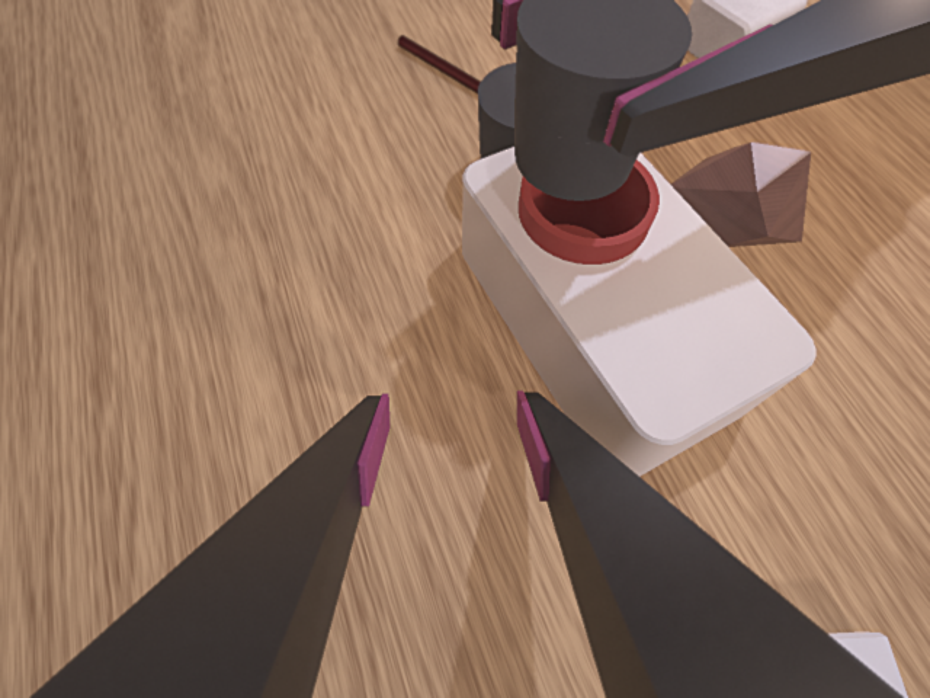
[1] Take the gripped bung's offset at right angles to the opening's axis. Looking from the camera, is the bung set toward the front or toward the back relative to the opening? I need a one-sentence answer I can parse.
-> It is set toward the front.
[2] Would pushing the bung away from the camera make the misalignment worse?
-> No
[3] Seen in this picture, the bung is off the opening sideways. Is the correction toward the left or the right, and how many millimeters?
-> Toward the right, 6.6 mm
